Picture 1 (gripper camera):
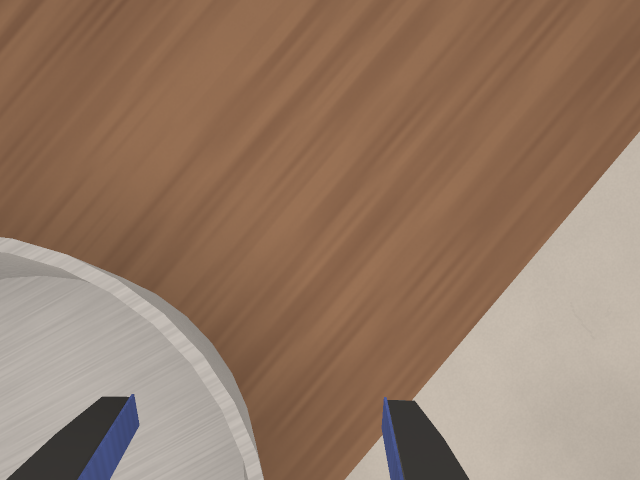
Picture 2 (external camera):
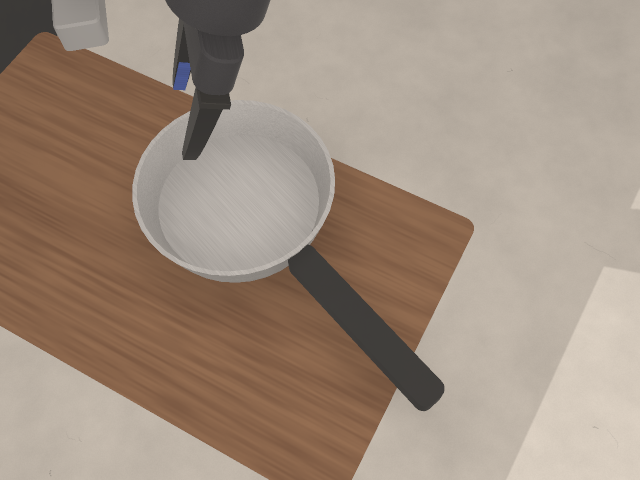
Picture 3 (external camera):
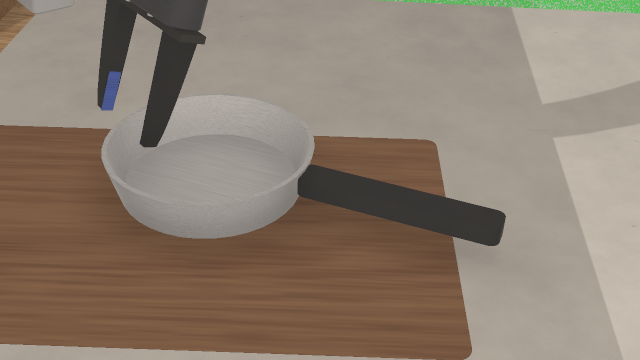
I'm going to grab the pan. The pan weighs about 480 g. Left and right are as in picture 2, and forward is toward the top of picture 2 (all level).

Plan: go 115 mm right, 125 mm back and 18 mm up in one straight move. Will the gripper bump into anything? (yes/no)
yes
